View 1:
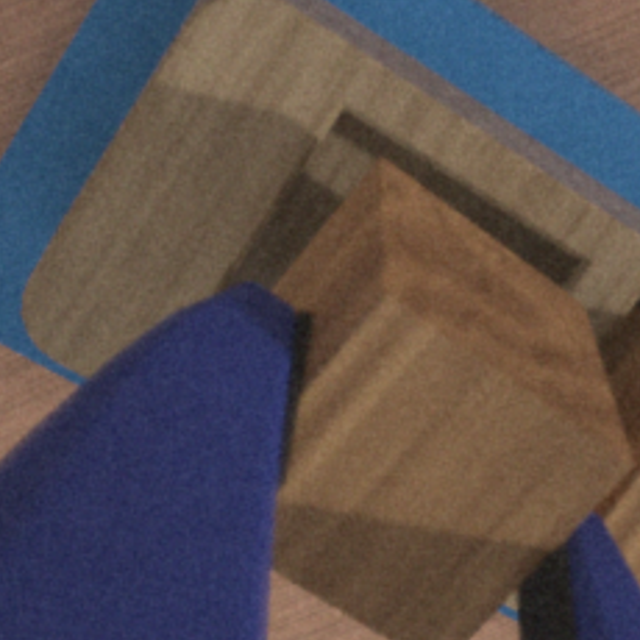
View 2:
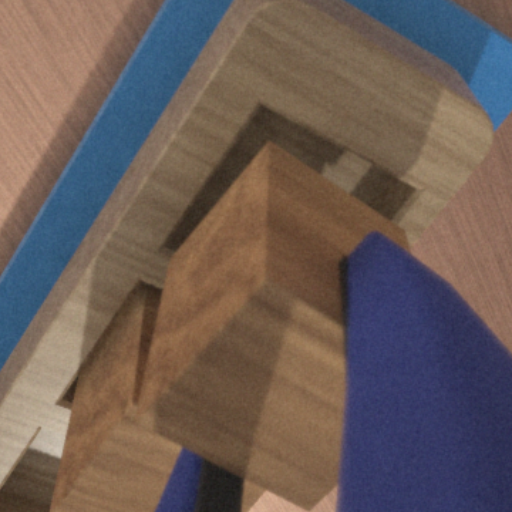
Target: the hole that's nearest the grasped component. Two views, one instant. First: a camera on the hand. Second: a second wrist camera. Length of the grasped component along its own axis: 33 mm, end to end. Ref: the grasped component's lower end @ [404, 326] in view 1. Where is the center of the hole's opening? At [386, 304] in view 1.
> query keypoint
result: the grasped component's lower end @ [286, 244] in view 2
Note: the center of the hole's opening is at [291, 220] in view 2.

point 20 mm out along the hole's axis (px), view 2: [303, 302]
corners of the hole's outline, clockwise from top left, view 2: [261, 106], [418, 191], [316, 319], [164, 250]
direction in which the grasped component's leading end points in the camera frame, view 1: [-0.11, -0.44, 0.89]
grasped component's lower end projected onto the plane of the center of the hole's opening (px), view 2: [284, 229]
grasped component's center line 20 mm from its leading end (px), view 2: [287, 330]
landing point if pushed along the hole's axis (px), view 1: [403, 313]

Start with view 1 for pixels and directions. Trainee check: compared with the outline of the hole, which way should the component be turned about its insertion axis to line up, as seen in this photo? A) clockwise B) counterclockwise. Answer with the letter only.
B

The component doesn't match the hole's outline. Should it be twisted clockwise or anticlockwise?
anticlockwise
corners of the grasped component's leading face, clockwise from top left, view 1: [380, 154], [584, 304], [426, 480], [222, 348]
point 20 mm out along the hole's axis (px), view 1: [393, 378]

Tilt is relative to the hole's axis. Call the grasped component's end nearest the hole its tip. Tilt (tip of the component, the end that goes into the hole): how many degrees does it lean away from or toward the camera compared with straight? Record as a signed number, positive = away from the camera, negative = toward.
-4°

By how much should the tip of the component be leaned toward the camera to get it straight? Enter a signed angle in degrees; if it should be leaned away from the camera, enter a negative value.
-4°
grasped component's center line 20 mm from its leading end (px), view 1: [410, 420]

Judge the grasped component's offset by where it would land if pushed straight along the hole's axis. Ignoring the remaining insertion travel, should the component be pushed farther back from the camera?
No.

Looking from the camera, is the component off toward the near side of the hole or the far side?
Far side

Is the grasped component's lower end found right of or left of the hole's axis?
right

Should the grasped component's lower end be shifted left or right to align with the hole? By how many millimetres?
1.6 mm left

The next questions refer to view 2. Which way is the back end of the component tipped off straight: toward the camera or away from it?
The back end is tipped toward the camera.
